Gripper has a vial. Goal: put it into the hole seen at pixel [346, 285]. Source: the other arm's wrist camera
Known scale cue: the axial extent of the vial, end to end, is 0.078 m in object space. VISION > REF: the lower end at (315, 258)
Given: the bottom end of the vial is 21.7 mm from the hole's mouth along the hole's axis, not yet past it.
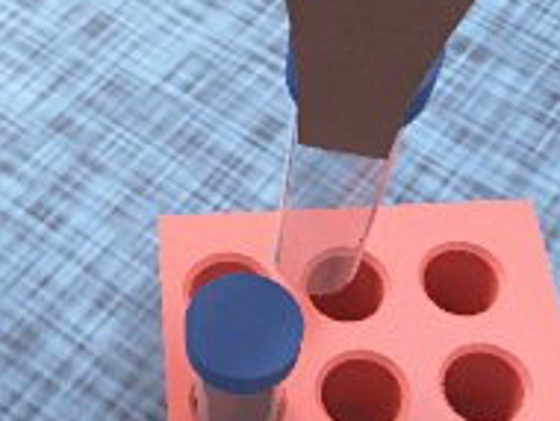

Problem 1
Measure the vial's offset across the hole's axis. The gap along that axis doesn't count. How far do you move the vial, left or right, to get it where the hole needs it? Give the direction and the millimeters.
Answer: 10.4 mm right
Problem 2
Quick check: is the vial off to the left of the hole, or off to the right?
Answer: It's off to the left.
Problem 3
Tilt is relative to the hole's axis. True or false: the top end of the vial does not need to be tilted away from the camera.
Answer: False
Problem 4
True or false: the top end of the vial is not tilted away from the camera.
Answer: True
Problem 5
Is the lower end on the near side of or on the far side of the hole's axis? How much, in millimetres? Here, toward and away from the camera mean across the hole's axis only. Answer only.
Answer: near side, 8.4 mm
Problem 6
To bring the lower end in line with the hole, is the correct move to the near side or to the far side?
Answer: far side
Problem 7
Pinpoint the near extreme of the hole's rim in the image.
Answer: (338, 318)
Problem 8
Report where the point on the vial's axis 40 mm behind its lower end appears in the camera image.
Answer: (336, 169)
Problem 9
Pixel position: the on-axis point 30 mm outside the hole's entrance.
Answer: (365, 224)
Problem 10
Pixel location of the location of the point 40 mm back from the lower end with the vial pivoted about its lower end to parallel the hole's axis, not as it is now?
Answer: (338, 156)
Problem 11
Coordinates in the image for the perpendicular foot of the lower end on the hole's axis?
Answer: (359, 242)
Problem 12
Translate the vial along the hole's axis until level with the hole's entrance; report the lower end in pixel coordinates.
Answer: (306, 299)
